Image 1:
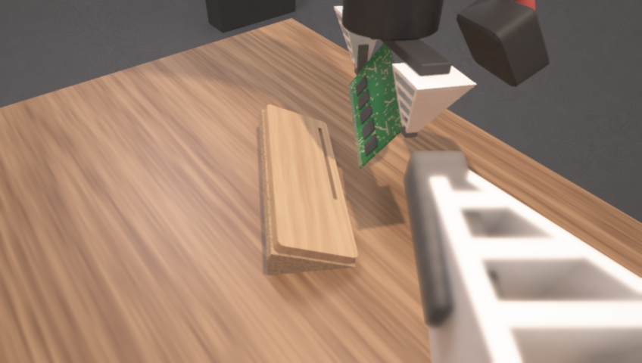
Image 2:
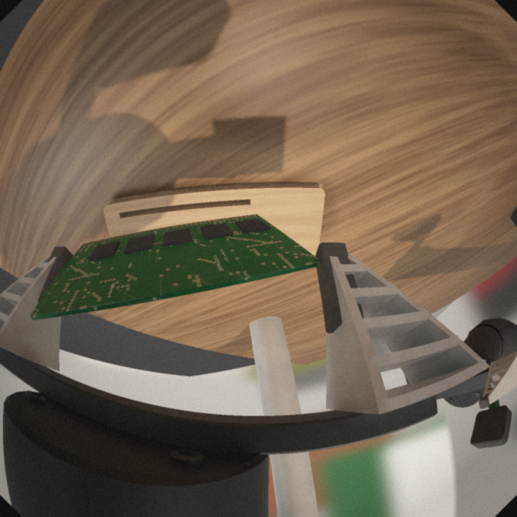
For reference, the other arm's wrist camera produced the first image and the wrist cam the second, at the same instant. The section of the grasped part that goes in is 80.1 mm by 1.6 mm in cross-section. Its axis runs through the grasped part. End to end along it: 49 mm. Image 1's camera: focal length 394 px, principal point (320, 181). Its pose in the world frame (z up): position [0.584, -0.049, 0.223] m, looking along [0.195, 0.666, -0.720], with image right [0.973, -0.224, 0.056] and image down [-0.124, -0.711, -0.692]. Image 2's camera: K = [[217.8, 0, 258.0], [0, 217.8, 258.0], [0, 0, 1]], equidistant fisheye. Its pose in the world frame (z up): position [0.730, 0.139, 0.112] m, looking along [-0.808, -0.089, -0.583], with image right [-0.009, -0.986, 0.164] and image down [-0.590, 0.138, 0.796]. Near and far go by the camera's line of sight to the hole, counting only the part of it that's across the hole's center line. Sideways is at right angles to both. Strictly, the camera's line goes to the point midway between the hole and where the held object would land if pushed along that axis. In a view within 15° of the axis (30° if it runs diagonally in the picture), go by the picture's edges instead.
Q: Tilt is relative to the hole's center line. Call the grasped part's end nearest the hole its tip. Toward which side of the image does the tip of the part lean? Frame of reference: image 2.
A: Left
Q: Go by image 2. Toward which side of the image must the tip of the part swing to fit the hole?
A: Right
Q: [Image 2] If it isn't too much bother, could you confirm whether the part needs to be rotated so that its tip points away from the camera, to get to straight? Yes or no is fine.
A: No
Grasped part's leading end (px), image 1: (353, 124)
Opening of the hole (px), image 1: (326, 160)
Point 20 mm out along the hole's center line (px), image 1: (339, 142)
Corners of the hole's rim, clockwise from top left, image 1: (317, 127), (321, 128), (337, 199), (333, 198)
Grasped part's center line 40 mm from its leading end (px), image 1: (388, 87)
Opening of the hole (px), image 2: (181, 207)
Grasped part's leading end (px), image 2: (167, 228)
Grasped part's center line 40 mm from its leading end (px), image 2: (165, 275)
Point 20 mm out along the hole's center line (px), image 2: (175, 218)
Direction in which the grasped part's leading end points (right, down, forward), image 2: [-0.36, -0.43, 0.83]
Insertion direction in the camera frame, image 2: [-0.18, -0.49, 0.86]
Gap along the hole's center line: 39 mm
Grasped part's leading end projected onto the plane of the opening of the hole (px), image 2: (181, 204)
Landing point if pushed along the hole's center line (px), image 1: (329, 161)
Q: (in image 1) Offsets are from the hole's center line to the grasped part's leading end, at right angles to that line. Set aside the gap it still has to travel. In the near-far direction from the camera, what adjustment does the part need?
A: Move it nearer the camera.
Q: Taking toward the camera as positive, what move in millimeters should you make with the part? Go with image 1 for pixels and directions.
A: 1 mm
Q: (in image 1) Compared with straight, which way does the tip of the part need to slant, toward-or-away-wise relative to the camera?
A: Toward the camera
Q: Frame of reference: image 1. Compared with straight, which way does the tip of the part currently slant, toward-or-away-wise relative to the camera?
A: Away from the camera
